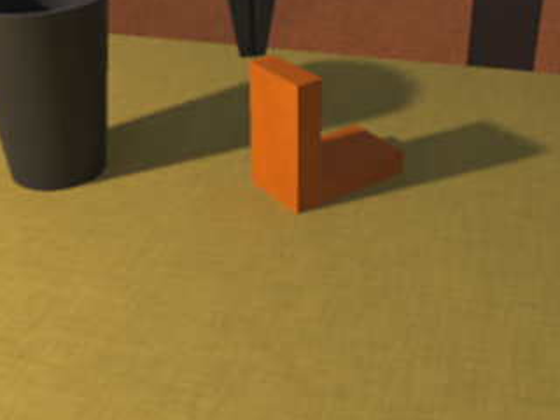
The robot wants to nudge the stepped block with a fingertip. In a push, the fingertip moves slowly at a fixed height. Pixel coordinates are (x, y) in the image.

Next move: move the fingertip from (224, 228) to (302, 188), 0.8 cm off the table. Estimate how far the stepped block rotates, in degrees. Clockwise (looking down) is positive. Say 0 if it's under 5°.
-25
